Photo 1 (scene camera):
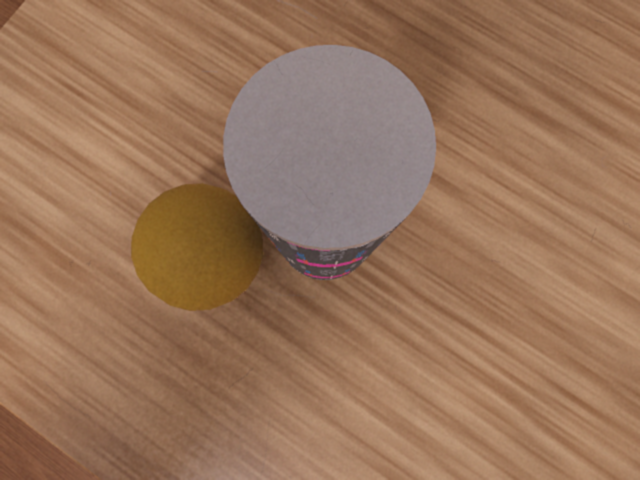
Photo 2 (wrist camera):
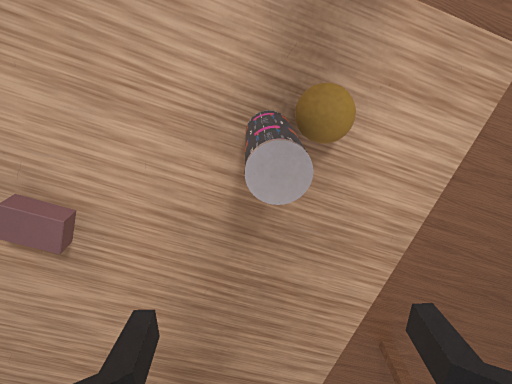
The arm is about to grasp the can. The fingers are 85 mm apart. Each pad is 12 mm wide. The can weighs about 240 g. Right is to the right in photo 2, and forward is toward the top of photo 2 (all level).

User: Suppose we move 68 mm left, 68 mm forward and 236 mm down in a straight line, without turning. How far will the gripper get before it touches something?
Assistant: All the way
